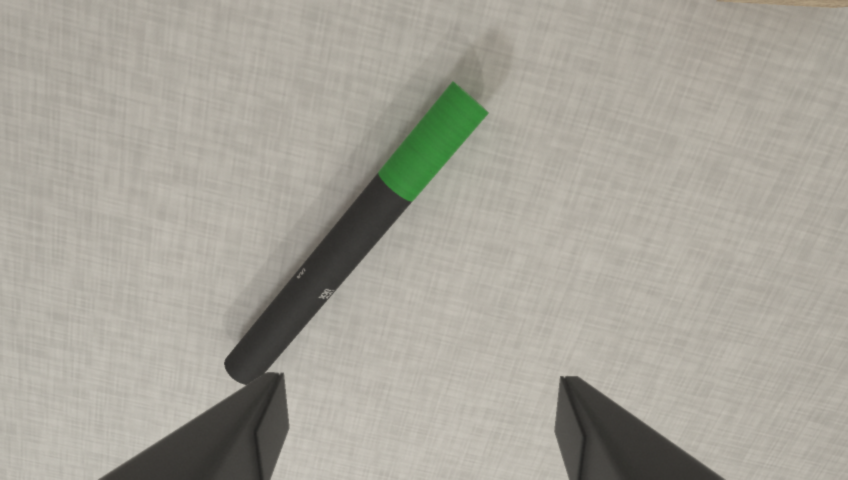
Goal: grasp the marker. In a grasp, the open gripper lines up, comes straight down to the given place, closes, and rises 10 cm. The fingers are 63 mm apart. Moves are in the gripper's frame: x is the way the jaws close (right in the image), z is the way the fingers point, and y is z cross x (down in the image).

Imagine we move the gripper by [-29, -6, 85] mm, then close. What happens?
It's held firmly, and lifts cleanly.

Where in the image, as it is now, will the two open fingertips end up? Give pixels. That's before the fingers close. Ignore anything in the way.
[267, 245] and [433, 246]

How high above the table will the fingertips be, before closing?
4 mm

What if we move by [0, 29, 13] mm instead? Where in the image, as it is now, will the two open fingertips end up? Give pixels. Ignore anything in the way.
[308, 457] and [537, 461]

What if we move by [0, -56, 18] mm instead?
[286, 148] and [561, 150]
